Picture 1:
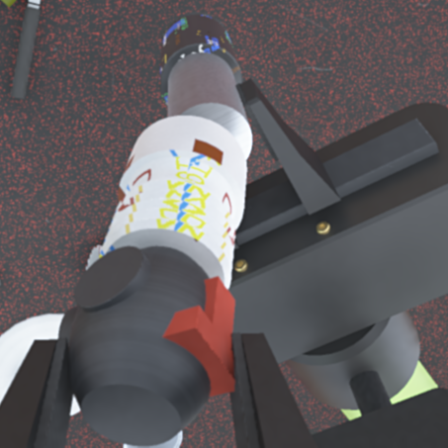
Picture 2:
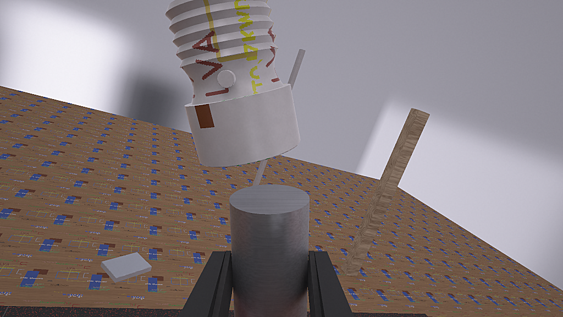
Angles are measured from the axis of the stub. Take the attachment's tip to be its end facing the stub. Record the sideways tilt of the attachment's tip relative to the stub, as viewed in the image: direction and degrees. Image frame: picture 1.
Right, 10°
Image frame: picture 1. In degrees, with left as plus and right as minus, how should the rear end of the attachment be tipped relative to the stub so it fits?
-10°
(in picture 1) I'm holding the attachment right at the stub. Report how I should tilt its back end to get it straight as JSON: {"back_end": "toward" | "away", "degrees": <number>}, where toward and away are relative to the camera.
{"back_end": "toward", "degrees": 5}
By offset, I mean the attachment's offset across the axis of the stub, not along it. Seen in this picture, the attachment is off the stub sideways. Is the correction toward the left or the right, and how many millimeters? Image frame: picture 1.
Toward the right, 6.8 mm
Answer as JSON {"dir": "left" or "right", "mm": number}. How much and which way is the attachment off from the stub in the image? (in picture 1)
{"dir": "left", "mm": 6.8}
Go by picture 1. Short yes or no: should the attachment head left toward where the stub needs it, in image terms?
No
